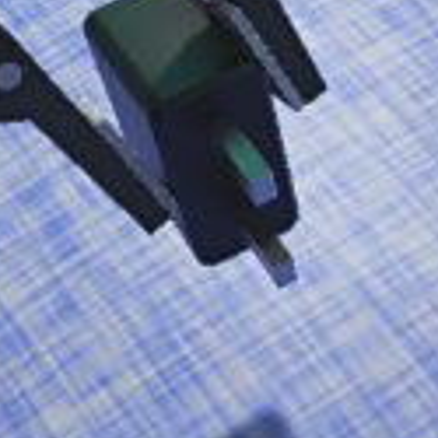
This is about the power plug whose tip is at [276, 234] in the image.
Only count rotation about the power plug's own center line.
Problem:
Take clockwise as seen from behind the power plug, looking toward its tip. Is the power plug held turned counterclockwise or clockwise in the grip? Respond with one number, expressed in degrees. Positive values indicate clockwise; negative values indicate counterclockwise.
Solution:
-14
